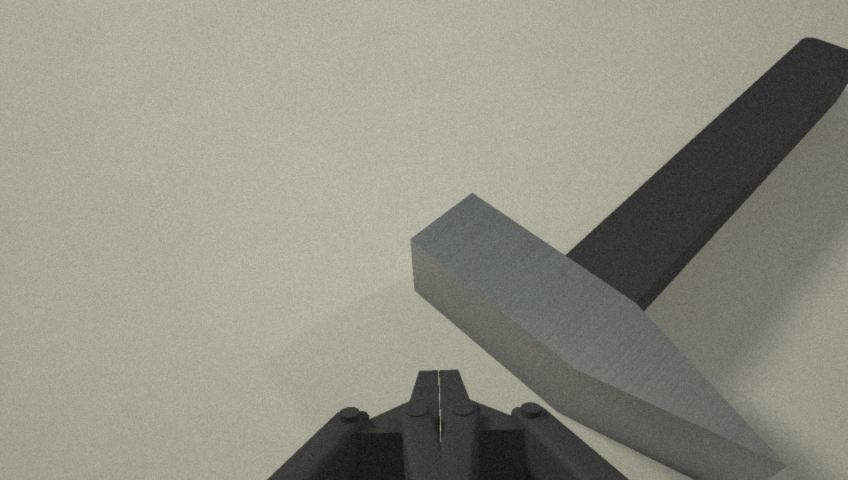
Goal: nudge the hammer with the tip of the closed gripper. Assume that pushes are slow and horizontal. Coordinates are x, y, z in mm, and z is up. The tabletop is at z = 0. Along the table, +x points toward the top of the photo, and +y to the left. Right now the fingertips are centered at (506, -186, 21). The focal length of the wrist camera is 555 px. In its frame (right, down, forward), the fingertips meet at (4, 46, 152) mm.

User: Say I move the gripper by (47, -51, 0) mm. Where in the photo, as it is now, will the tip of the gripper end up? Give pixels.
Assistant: (594, 267)

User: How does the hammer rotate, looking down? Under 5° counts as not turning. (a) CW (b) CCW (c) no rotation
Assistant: c
